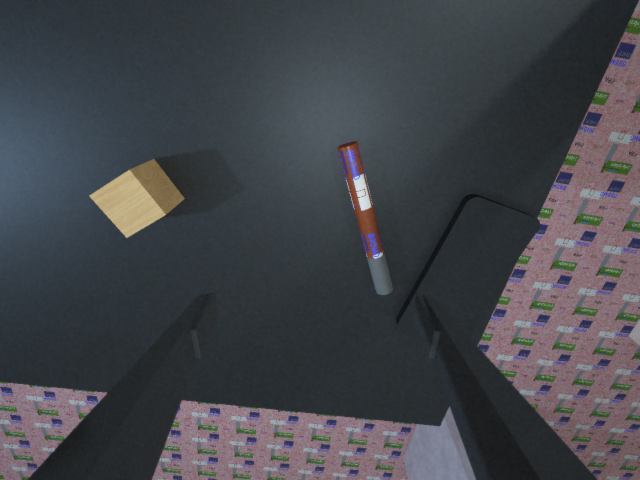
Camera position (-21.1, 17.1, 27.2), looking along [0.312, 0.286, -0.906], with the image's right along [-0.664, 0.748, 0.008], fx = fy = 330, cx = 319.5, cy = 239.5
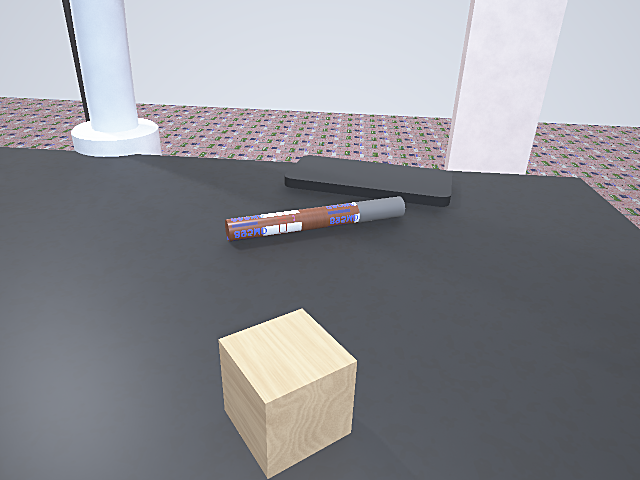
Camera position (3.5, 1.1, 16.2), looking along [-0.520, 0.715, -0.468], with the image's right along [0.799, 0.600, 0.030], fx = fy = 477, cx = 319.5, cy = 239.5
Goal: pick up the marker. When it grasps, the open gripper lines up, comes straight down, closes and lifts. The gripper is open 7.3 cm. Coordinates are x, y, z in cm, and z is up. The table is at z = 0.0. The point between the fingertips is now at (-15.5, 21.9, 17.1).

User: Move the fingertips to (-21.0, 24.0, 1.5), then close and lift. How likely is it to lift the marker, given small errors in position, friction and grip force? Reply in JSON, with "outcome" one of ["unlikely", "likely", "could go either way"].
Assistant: {"outcome": "unlikely"}
